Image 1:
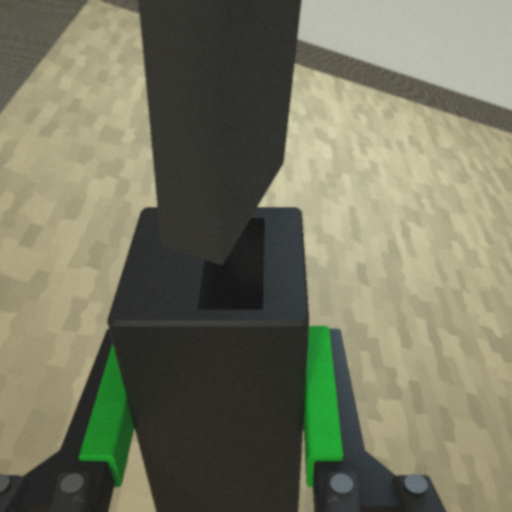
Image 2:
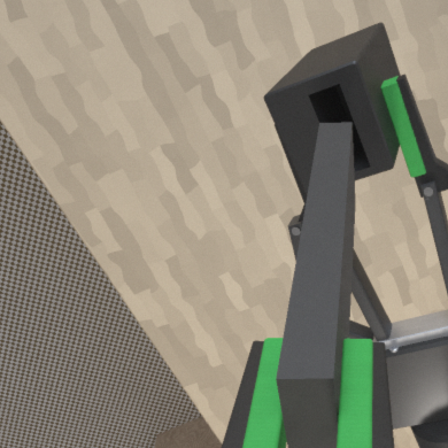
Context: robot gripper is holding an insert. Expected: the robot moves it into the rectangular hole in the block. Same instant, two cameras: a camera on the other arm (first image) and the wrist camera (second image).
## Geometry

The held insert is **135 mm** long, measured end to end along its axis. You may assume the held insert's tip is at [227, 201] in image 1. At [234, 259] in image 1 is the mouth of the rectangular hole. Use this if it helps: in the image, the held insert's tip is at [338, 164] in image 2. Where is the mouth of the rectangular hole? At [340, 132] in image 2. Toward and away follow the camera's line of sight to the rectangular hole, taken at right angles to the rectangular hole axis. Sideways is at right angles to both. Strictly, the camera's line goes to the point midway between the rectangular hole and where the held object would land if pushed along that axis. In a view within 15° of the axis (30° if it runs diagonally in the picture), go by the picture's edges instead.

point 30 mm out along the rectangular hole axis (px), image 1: [227, 134]
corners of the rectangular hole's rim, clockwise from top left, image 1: [210, 217], [264, 217], [263, 310], [197, 310]
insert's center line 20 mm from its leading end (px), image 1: [229, 108]
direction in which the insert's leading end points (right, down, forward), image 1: [-0.08, 0.63, 0.77]
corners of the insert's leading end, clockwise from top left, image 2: [319, 123], [351, 122], [355, 203], [326, 203]
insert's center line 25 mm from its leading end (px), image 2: [335, 196]
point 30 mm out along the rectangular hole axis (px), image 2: [326, 156]
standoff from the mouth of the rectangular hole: 19.5 mm
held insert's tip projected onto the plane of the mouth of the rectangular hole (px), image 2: [346, 148]
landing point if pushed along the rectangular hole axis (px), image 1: [231, 278]
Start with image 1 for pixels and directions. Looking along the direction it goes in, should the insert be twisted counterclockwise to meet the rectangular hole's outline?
Yes.
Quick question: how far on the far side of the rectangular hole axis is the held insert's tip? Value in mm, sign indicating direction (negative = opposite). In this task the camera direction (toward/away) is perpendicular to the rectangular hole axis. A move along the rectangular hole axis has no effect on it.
-7.2
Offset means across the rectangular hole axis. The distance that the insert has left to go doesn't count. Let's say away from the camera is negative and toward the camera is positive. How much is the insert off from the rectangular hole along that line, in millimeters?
+7.2 mm
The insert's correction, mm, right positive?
0.8 mm
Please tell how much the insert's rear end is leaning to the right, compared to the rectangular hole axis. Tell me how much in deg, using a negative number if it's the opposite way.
4
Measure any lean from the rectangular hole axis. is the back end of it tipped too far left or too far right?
right
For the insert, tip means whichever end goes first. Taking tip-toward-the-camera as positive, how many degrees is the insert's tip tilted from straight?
-8 degrees
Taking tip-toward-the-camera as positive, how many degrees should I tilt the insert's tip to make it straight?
8 degrees
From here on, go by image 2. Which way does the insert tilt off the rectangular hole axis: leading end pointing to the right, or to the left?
left
